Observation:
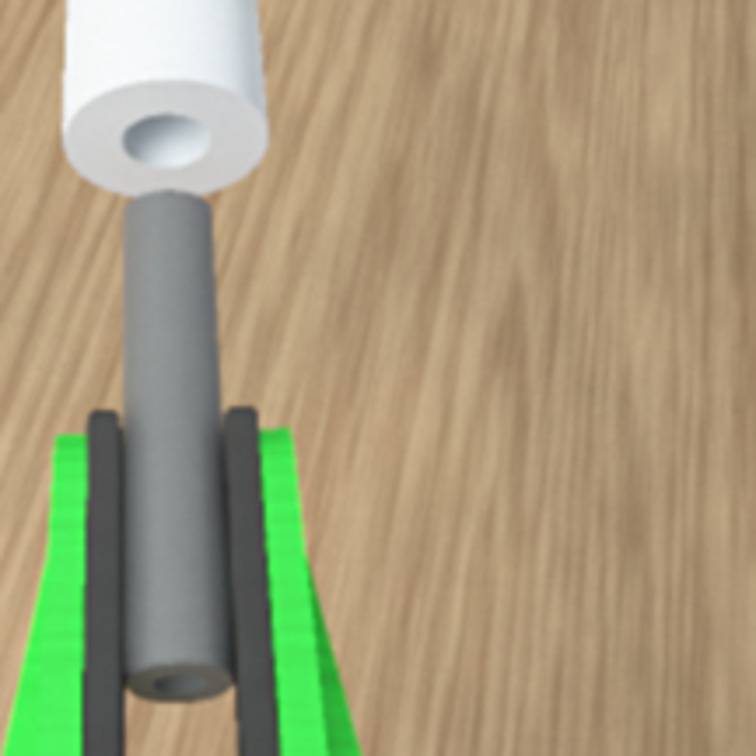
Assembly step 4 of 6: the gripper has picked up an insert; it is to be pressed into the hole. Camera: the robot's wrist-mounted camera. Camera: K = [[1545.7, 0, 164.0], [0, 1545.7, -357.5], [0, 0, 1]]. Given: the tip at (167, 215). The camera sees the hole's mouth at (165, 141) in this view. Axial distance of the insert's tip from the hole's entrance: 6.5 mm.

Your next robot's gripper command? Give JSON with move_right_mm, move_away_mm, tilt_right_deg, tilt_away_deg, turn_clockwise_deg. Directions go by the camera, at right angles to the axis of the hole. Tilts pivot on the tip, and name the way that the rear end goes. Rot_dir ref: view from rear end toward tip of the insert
{"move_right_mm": 0.0, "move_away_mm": 0.0, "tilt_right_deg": 0, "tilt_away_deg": 0, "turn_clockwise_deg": 0}
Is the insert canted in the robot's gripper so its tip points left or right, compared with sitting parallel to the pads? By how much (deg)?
0 deg
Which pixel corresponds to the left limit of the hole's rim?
(121, 142)
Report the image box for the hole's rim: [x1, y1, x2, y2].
[121, 114, 210, 166]
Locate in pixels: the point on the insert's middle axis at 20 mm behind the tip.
(174, 489)
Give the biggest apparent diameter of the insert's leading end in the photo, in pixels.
91
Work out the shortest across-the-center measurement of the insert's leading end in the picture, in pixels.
51
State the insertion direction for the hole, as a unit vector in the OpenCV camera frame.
[-0.02, -0.62, 0.79]
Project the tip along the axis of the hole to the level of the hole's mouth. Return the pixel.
(165, 141)
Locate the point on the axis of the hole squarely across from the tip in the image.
(167, 215)
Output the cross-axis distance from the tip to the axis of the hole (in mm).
0.0
